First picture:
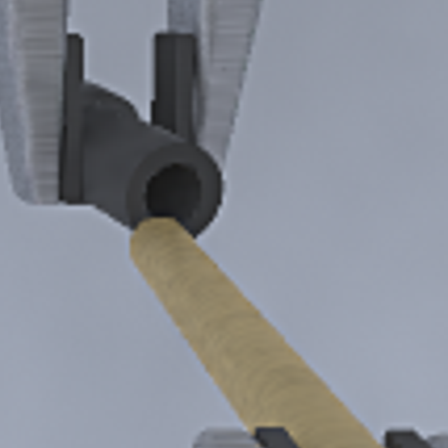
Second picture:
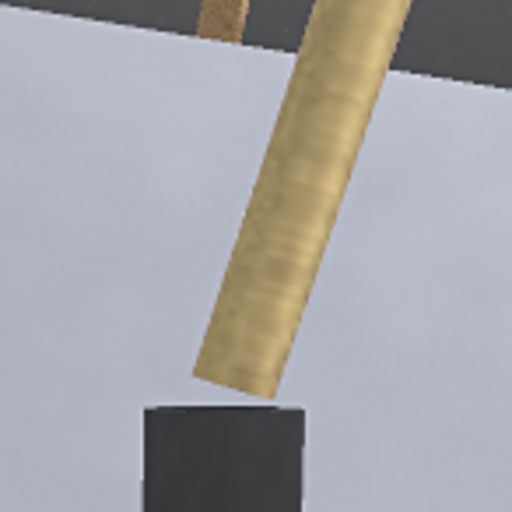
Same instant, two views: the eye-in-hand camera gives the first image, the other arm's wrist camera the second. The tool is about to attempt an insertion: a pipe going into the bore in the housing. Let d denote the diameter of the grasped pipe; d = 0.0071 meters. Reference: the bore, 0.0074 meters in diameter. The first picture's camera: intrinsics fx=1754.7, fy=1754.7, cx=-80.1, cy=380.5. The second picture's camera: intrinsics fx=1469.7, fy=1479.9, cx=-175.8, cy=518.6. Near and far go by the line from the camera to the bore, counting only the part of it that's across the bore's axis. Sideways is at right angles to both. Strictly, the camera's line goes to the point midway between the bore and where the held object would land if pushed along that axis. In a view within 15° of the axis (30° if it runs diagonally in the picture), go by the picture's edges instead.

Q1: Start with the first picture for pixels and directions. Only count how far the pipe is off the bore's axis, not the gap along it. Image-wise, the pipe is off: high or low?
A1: Low
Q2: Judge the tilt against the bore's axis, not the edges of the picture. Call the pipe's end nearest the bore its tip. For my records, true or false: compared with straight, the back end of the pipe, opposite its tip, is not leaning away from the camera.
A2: True
